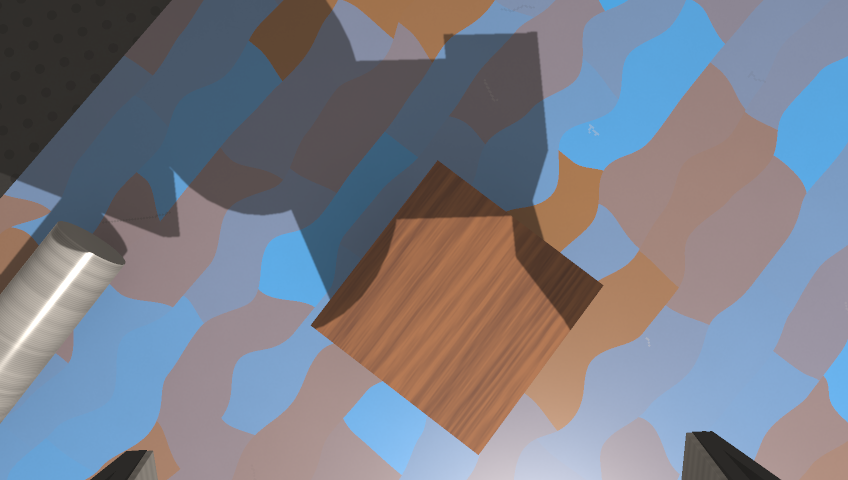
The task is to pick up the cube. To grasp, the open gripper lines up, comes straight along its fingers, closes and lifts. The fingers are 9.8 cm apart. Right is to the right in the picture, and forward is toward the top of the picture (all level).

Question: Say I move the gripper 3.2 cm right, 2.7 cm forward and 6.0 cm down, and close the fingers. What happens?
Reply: A finger hits the cube on the way in.

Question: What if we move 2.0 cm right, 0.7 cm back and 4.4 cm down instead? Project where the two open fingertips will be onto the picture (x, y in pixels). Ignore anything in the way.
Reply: (306, 462) and (687, 449)
